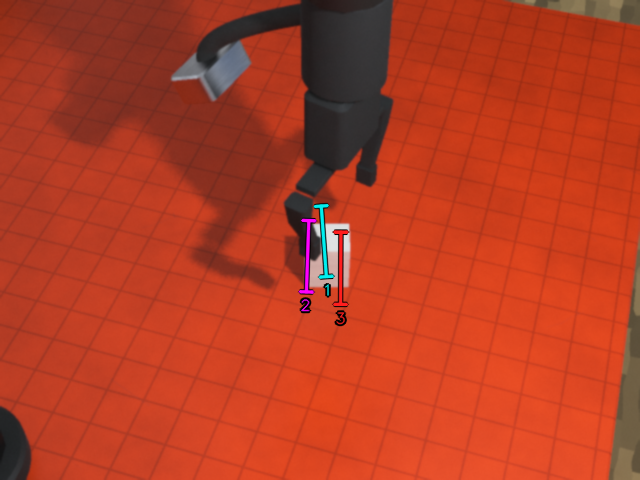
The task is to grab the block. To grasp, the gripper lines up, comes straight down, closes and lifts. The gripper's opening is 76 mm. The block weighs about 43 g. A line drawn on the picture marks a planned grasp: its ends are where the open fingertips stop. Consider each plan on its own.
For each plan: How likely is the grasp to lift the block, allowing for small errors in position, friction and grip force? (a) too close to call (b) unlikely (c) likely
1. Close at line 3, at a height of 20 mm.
c
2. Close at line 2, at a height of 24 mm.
c
